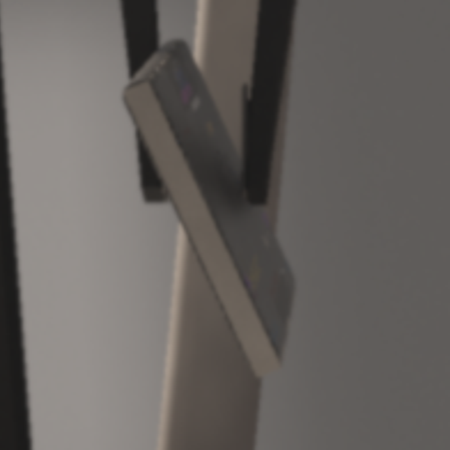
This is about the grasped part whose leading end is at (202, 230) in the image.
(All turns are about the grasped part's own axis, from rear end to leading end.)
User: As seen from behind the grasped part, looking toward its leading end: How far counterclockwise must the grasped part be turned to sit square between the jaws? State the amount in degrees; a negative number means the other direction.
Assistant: 24
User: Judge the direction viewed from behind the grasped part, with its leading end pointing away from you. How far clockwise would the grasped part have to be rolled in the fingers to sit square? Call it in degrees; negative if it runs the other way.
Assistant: -24
